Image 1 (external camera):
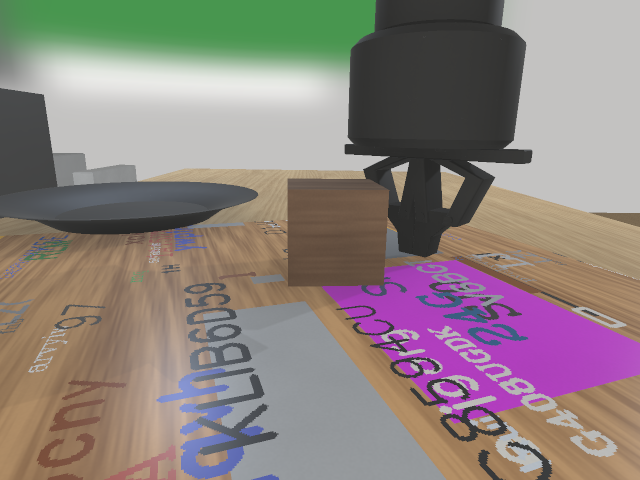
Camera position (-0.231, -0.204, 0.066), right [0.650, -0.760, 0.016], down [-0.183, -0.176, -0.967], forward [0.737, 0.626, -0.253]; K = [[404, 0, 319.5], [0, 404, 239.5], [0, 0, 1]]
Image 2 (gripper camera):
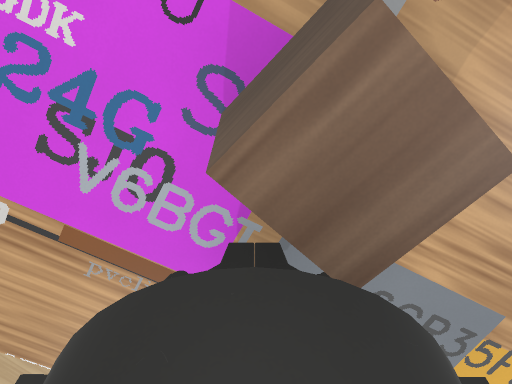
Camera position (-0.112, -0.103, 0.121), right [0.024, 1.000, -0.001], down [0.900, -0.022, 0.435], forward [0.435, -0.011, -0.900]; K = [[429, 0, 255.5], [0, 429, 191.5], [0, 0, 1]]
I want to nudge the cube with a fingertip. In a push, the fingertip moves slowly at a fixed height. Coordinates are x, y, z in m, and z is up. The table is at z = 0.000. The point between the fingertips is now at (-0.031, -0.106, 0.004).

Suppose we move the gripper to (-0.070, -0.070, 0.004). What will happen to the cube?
It slides, and turns counterclockwise by about 45° (seen from above).

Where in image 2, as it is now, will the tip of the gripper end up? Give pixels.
(376, 145)

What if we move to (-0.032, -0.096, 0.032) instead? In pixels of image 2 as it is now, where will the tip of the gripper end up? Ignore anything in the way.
(291, 316)

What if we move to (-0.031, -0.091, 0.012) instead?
(302, 274)

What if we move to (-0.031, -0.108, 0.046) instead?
(244, 360)

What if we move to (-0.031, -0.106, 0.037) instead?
(253, 334)
